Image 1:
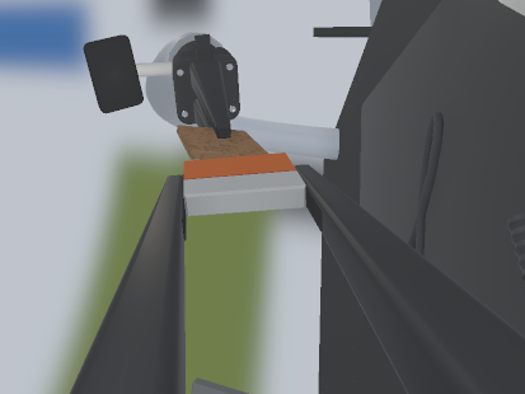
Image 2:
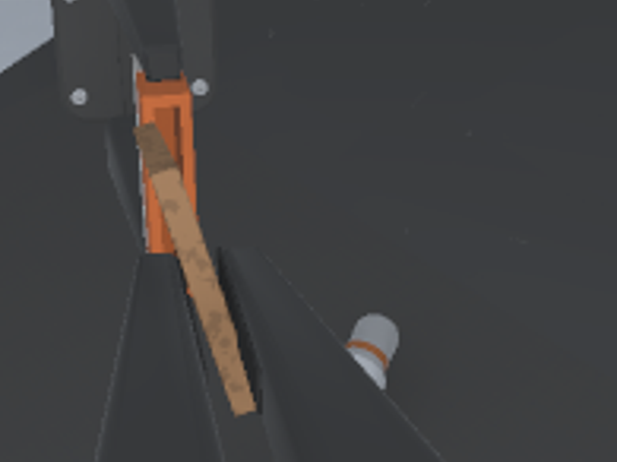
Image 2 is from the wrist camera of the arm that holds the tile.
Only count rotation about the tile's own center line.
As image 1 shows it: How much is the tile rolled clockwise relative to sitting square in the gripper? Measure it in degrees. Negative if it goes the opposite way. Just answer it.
+15
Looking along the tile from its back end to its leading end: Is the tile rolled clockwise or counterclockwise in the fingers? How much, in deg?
counterclockwise, 15°
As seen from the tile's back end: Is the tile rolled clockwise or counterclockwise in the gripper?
counterclockwise
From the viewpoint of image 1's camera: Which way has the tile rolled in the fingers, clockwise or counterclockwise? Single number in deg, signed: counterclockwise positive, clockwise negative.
-15
